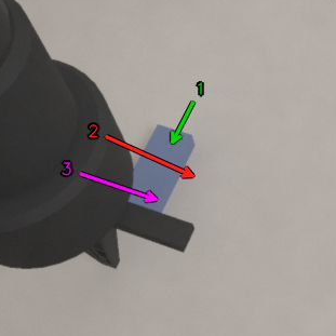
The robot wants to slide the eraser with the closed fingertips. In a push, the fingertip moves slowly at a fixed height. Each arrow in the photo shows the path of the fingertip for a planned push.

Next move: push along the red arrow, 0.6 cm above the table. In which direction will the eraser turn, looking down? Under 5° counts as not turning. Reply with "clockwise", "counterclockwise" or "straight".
clockwise
